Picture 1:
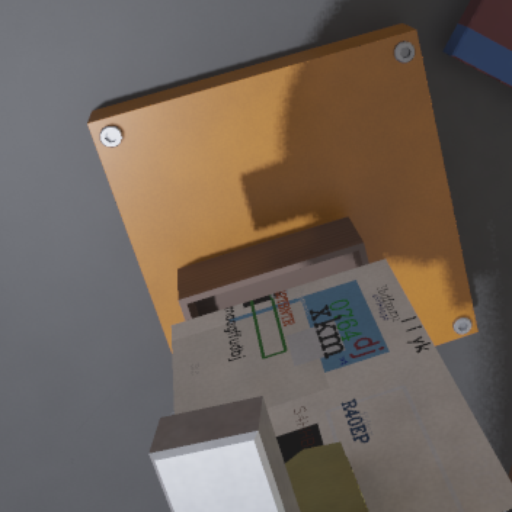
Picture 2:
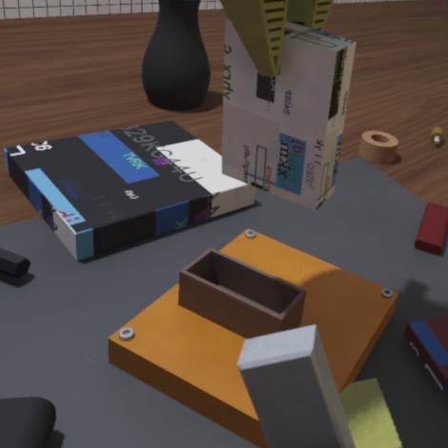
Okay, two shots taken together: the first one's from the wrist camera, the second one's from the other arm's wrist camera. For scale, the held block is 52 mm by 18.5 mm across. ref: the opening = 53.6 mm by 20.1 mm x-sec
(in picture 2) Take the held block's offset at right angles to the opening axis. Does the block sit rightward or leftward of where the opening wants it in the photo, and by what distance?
Rightward, 10.5 mm
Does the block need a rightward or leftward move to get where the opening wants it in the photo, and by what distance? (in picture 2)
Leftward, 10.5 mm
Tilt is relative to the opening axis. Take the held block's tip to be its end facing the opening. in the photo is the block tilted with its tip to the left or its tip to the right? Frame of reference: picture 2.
right
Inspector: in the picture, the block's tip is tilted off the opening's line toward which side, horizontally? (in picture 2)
Right
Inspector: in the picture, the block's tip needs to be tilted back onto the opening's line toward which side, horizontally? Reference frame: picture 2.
Left
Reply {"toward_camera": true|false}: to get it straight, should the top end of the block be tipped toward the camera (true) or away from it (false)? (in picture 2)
{"toward_camera": false}
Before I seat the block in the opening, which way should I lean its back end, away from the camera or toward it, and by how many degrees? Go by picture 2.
Away from the camera, by 3 degrees.
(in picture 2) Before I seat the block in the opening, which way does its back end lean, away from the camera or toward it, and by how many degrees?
Toward the camera, by 3 degrees.
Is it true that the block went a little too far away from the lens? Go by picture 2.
Yes
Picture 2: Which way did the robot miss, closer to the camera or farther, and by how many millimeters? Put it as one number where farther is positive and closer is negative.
+17.9 mm
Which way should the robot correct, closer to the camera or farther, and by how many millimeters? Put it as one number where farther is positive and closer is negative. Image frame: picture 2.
-17.9 mm
